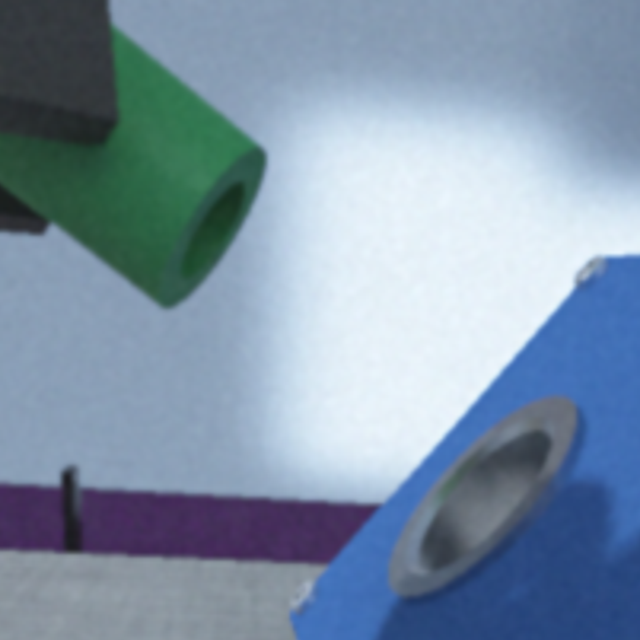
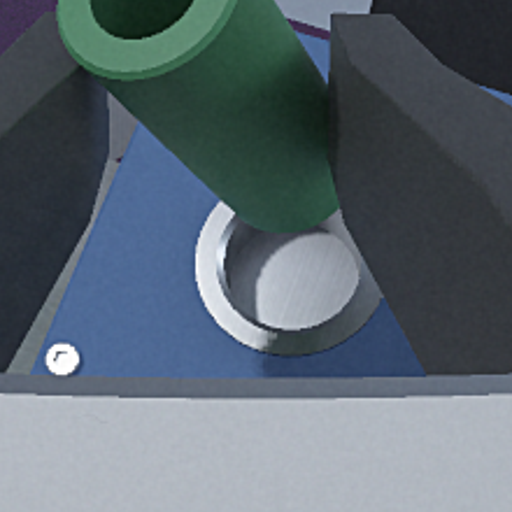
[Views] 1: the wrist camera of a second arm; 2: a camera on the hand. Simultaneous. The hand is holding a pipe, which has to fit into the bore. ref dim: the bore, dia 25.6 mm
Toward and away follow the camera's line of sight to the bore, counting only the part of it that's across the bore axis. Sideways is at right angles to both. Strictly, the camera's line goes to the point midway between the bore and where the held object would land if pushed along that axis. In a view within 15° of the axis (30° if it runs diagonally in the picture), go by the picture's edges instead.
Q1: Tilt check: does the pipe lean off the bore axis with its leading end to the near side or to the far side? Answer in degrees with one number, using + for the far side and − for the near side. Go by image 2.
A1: -2

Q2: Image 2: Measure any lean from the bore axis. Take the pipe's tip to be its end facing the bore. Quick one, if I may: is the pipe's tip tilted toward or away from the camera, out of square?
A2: Toward

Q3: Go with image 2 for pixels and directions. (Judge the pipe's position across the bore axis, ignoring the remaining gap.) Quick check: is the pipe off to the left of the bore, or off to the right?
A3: It's off to the right.

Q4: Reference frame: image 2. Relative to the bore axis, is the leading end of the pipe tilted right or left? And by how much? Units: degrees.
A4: right, 15 degrees

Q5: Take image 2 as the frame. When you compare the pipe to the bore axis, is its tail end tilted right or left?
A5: left

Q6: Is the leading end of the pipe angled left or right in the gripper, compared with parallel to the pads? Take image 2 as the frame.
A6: right
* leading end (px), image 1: [213, 231]
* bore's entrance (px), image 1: [476, 494]
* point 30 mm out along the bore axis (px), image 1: [316, 341]
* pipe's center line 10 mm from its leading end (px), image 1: [142, 175]
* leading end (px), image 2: [289, 162]
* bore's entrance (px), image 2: [292, 260]
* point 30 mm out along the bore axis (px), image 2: [286, 206]
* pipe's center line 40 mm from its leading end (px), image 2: [188, 39]
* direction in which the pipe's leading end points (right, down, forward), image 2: [0.33, 0.41, 0.85]
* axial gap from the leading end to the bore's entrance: 47.3 mm
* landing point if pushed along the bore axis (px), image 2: [297, 257]
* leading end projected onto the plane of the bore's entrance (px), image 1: [482, 490]

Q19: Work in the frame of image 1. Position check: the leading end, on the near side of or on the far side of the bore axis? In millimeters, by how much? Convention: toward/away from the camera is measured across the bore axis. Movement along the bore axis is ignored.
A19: near side, 0.8 mm

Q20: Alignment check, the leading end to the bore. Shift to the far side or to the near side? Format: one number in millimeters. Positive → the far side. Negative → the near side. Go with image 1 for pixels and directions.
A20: 0.8
